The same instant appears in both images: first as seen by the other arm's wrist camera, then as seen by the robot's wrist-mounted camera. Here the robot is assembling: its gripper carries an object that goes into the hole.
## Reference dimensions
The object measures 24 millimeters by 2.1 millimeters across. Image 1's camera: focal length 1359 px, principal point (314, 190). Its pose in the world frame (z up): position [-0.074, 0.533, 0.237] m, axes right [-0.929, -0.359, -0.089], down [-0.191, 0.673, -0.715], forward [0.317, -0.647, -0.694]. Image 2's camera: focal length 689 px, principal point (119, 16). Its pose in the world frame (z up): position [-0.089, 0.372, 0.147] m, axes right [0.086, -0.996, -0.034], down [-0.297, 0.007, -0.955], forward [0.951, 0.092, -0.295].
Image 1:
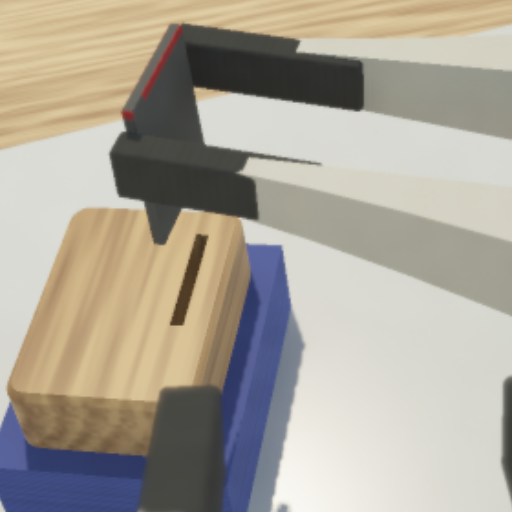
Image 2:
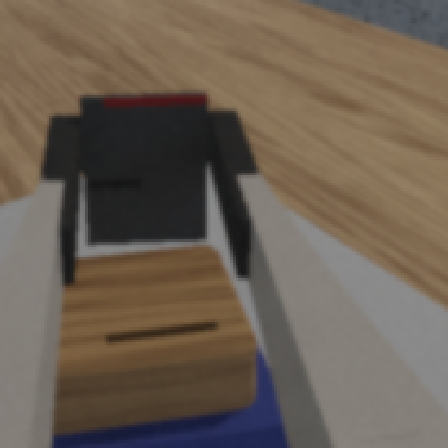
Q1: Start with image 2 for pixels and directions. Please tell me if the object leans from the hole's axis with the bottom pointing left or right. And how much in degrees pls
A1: 0 degrees
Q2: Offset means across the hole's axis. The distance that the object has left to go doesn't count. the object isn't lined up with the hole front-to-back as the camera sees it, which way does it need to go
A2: back, away from the camera
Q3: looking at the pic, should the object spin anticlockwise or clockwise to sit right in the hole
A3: anticlockwise
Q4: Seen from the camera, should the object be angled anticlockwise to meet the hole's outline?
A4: Yes
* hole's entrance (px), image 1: (189, 278)
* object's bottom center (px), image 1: (181, 199)
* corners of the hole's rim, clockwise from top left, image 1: (196, 234), (209, 234), (183, 325), (169, 325)
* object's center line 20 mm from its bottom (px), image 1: (163, 118)
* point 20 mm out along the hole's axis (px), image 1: (174, 208)
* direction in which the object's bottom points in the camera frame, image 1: [0.09, 0.71, 0.69]
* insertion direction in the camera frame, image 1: [0.09, 0.71, 0.69]
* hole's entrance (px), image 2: (162, 332)
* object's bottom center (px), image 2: (147, 240)
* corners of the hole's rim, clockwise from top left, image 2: (105, 334), (215, 320), (219, 329), (106, 343)
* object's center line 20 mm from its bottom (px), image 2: (144, 152)
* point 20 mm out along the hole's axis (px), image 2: (160, 254)
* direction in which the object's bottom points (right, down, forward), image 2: [0.03, 0.95, 0.30]
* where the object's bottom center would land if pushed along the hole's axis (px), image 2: (149, 344)
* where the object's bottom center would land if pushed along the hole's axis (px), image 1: (201, 291)
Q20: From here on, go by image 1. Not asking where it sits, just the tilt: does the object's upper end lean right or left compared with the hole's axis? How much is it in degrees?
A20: 0 degrees
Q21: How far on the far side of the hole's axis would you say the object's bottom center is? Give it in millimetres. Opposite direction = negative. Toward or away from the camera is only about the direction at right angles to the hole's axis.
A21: -4
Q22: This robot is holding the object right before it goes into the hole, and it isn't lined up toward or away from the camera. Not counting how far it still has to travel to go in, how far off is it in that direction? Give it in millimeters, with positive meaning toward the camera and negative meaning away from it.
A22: +4 mm
